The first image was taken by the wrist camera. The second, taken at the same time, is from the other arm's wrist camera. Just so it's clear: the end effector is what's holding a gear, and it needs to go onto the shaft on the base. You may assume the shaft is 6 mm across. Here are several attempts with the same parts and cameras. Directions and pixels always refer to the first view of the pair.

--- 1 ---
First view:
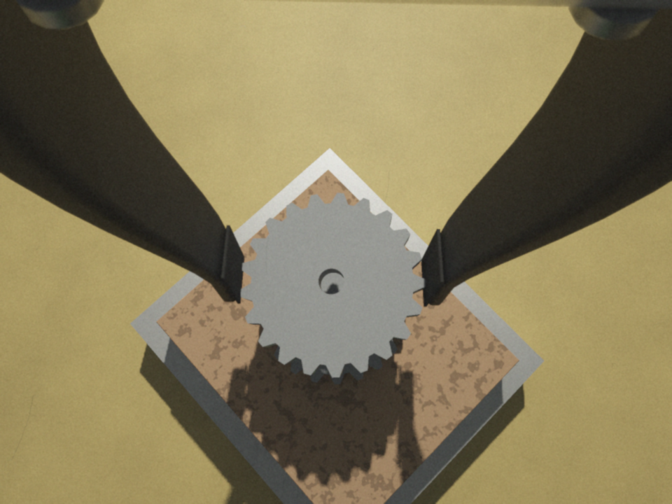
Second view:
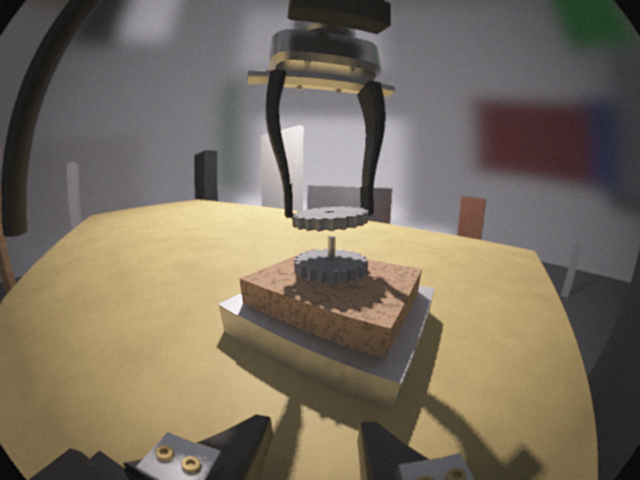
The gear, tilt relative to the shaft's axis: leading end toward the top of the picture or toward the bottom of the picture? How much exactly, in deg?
0 deg
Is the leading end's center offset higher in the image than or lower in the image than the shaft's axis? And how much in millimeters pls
Higher, 4.0 mm
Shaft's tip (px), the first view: (333, 301)
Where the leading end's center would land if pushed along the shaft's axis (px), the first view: (333, 289)
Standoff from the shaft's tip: 9.4 mm

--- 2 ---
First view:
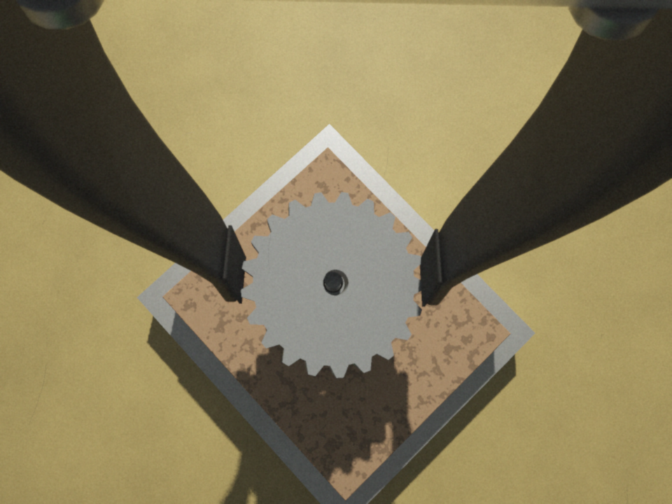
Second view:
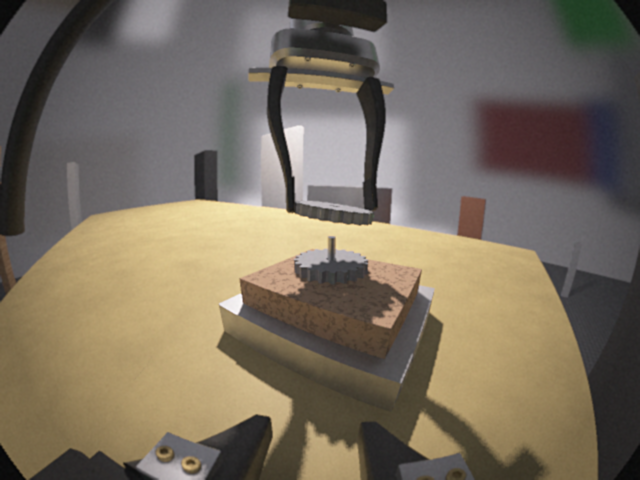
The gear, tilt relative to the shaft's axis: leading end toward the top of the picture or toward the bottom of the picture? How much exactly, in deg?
0 deg
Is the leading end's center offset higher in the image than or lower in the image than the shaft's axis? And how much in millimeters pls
Lower, 2.5 mm
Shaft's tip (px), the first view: (333, 279)
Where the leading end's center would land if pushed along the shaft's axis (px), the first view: (332, 286)
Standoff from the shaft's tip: 14.1 mm

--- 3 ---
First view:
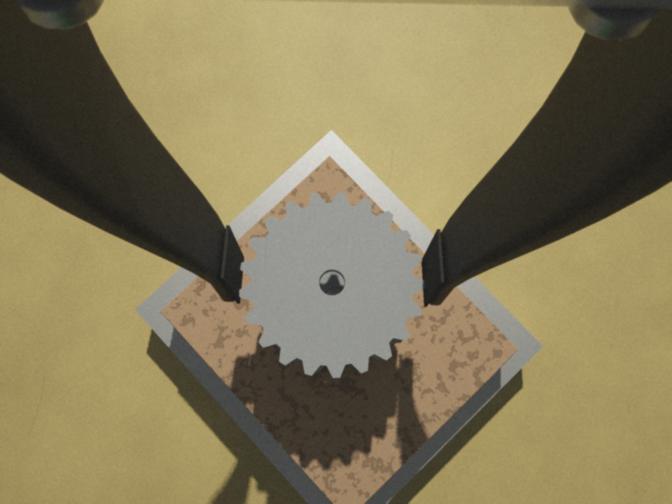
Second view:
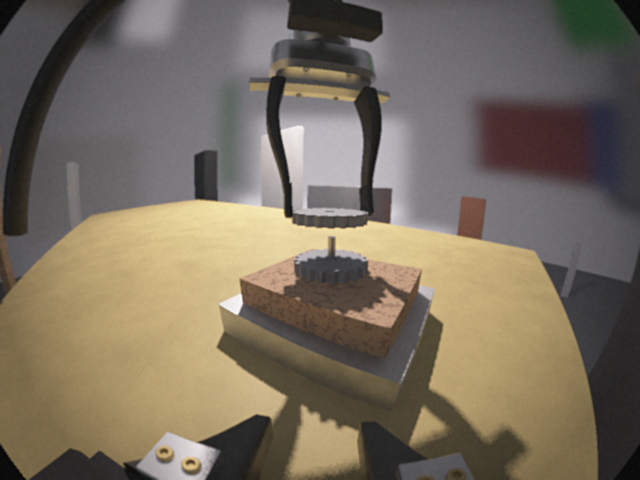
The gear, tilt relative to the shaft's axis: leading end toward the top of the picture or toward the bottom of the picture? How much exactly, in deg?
Down, 1 deg
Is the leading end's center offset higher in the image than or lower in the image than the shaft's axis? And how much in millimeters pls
Higher, 3.8 mm
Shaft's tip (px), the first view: (334, 297)
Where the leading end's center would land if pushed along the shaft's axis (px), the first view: (332, 285)
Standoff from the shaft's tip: 9.6 mm

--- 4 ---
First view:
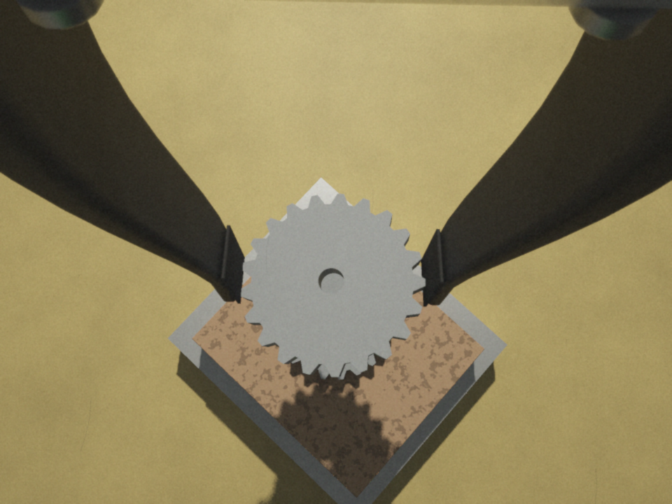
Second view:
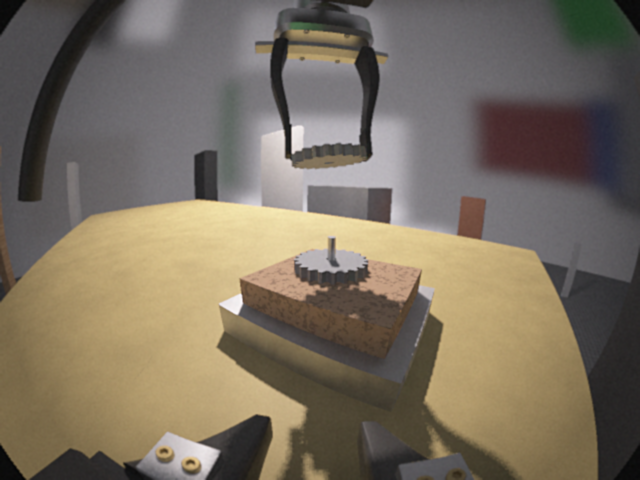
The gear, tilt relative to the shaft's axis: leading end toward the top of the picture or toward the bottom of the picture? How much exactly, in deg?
Down, 6 deg
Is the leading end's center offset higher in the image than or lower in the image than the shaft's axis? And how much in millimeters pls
Higher, 10.0 mm
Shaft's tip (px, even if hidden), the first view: (334, 317)
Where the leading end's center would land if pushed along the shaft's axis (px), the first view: (333, 293)
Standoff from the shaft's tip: 51.6 mm

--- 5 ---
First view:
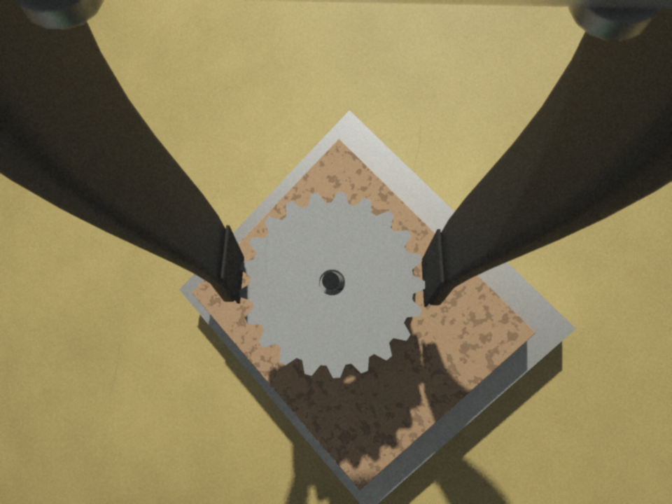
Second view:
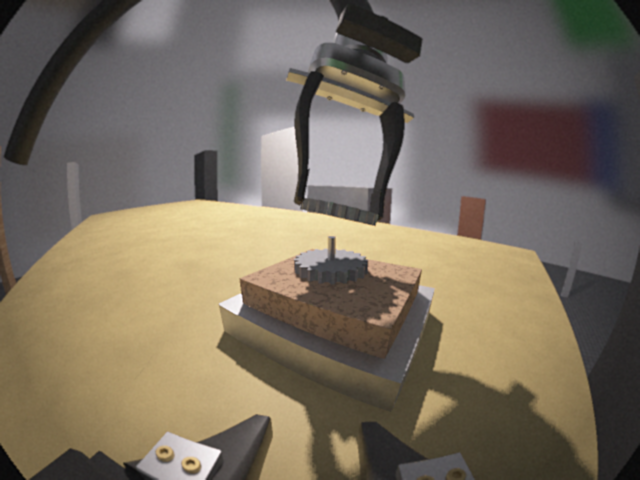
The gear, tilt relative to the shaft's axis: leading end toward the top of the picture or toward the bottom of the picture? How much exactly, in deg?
Down, 5 deg
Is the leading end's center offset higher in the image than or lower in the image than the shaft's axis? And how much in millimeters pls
Lower, 0.7 mm
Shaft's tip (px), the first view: (330, 280)
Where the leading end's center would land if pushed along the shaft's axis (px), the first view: (341, 283)
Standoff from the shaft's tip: 13.6 mm
